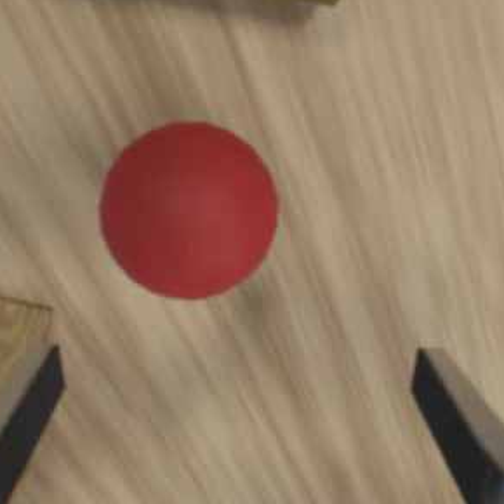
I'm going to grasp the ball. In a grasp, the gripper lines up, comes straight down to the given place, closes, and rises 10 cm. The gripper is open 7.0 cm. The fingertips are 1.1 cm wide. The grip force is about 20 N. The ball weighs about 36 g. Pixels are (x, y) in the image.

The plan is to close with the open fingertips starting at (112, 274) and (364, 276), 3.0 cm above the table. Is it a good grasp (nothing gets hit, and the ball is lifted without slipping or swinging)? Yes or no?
No
